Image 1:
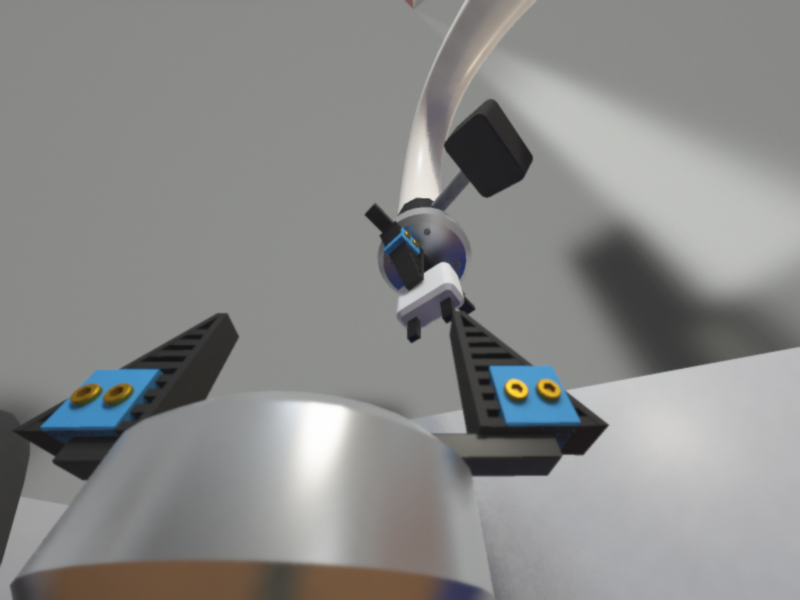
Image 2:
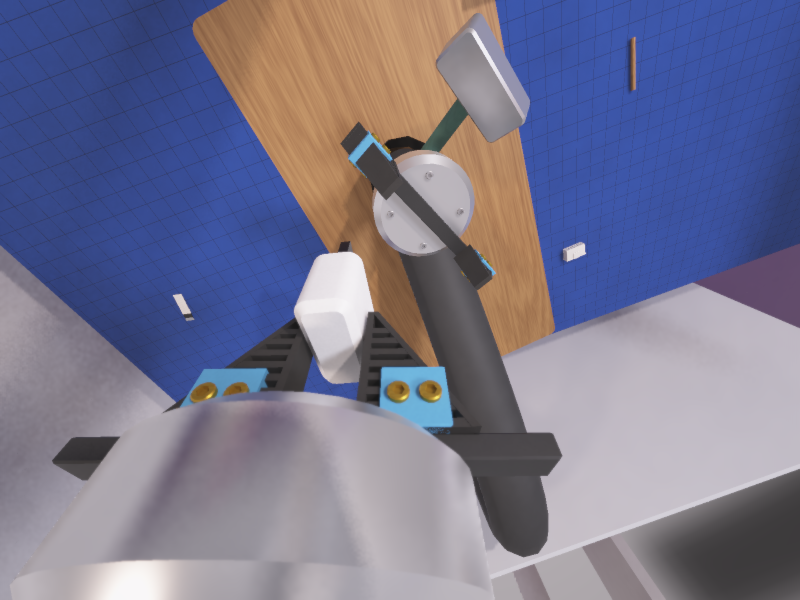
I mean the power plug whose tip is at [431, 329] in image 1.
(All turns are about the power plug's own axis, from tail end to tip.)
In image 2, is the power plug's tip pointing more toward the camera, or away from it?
away

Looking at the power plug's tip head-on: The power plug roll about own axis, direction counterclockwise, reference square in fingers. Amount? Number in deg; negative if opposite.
-6.2

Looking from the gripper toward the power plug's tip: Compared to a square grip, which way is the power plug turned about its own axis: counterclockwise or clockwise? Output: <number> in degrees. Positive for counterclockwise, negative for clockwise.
6.2
